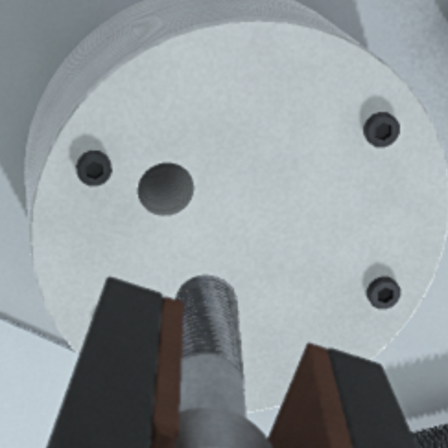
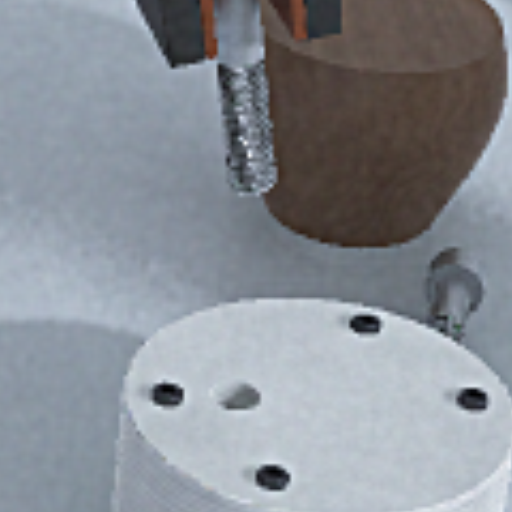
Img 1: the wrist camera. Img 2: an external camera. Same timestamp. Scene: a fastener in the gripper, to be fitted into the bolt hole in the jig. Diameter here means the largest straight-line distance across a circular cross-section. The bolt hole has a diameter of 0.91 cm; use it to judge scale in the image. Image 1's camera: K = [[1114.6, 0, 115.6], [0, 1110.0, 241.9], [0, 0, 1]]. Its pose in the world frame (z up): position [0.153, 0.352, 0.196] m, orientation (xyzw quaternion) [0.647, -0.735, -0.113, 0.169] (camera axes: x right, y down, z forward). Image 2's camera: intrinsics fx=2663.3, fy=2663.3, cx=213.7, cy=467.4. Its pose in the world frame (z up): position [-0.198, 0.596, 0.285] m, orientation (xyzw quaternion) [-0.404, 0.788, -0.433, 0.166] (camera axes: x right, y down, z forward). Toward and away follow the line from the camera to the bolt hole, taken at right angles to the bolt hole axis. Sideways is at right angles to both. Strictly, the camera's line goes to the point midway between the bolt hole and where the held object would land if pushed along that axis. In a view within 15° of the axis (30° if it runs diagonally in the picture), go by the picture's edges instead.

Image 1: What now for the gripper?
Tilt the fastener's tail end 8 deg to the right and 7 deg away from the viewer, pivoting on its tip. Shift the fastener 1 mm to the right and 1 mm away from the viewer. Then slide it straight in.
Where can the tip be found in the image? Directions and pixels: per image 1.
(205, 302)
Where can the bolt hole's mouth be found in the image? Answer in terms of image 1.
(165, 189)
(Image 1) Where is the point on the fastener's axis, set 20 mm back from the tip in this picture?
(206, 372)
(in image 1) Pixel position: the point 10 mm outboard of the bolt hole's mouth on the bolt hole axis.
(175, 212)
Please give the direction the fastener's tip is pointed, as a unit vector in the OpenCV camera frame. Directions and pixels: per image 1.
[0.07, -0.32, 0.94]
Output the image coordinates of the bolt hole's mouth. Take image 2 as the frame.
(235, 395)
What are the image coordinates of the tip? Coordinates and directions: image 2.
(252, 182)
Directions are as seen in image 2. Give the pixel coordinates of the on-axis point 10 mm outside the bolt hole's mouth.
(240, 347)
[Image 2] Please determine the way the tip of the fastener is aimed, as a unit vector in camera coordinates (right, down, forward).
[0.09, 0.80, 0.60]
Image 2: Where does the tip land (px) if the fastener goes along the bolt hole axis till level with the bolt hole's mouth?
(228, 395)
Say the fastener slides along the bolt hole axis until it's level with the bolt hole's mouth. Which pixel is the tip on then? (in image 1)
(158, 187)
